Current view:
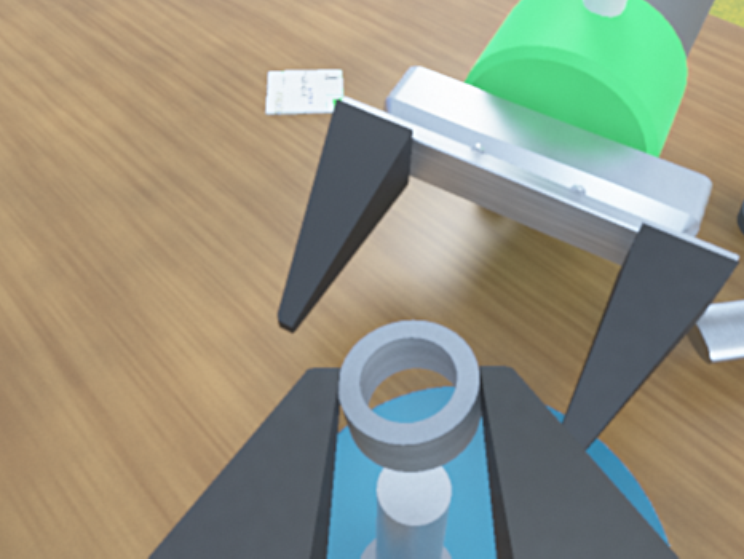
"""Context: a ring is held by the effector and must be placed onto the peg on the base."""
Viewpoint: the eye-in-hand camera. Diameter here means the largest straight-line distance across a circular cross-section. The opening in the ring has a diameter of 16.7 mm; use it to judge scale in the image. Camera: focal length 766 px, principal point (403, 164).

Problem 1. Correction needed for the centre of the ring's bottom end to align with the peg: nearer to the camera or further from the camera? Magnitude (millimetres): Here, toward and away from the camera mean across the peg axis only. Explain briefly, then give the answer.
Lower end at (414, 408), peg at (414, 488)
Gap along the axis ≈ 30.5 mm
Pushed straight on, it lands at (407, 495)
Its miss has a component of 7.4 px nearer to the camera
Scale that way ≈ 4.71 px/mm
Offset = 7.4 / 4.71 = 1.6 mm
Final answer: 1.6 mm further
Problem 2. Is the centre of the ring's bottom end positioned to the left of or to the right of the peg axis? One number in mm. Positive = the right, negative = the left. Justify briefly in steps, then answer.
Lower end at (414, 408), peg at (414, 488)
Gap along the axis ≈ 30.5 mm
Pushed straight on, it lands at (407, 495)
Its miss has a component of 6.1 px to the left
Scale that way ≈ 4.92 px/mm
Offset = 6.1 / 4.92 = 1.2 mm
Final answer: -1.2
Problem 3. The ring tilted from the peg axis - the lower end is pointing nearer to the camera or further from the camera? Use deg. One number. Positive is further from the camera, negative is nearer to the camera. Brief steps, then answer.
Lower end at (414, 408)
10 mm back along its center line: (407, 376)
If it were straight, that would be at (416, 374)
The difference has a component of 2.6 px nearer to the camera
At about 4.97 px/mm, that's 2.6 / 4.97 = 0.5 mm
Its upper end leans asin(0.5 / 10) = 3° that way, so its lower end points further from the camera
Final answer: 3
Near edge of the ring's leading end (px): (409, 473)
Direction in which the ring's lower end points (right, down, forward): [0.11, 0.75, 0.66]
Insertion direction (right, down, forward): [-0.04, 0.78, 0.63]
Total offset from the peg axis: 2.0 mm
